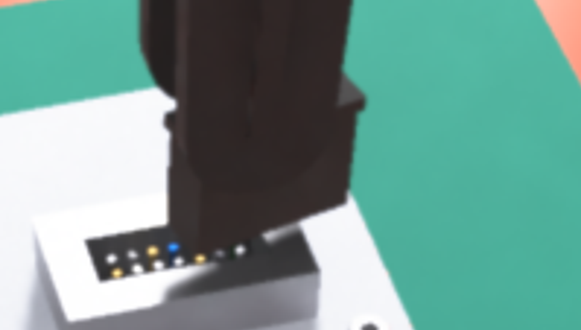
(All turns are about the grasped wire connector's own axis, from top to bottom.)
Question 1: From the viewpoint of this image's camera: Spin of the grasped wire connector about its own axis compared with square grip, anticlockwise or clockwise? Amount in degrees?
anticlockwise, 14°
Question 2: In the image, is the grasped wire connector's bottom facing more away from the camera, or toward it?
away
